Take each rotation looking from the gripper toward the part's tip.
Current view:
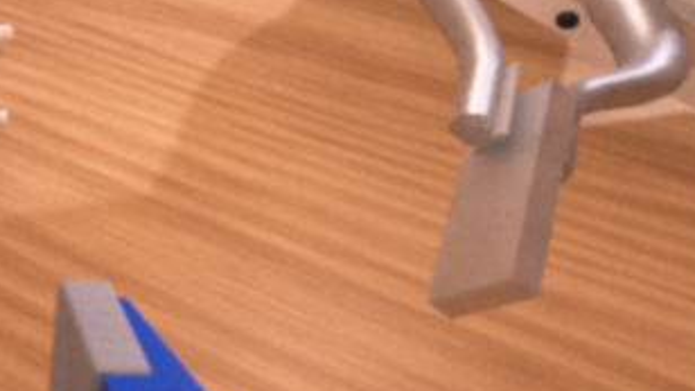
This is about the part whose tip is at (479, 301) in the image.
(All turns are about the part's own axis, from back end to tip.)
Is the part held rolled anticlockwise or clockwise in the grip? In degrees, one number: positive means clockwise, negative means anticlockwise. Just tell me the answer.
-9

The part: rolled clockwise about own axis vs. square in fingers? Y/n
No
